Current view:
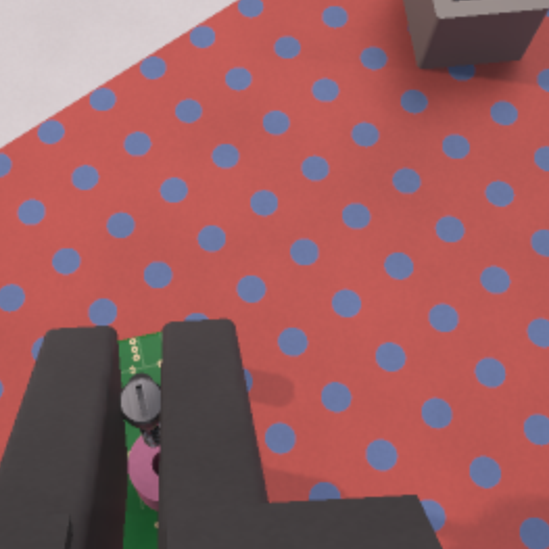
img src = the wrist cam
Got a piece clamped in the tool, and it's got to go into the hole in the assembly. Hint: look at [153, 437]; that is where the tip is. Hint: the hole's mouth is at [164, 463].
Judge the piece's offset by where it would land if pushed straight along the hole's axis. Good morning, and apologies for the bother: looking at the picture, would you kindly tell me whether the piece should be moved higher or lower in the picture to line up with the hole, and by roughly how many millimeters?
Lower, by 2.4 mm

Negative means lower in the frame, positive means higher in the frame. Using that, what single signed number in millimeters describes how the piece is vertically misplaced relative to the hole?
+2.4 mm

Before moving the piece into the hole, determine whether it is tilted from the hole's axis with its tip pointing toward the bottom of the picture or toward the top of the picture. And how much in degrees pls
0 degrees

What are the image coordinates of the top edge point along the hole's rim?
[164, 450]

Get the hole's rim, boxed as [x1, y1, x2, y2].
[151, 450, 178, 477]

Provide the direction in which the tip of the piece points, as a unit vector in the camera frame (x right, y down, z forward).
[0.04, 0.38, 0.93]

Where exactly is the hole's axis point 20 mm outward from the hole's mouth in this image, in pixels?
[158, 441]

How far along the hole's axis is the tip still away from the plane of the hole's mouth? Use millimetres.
Can't tell exactly when looking along the axis: probably 0 to 16 mm. A side view would help.

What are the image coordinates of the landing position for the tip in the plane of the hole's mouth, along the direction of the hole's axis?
[156, 447]
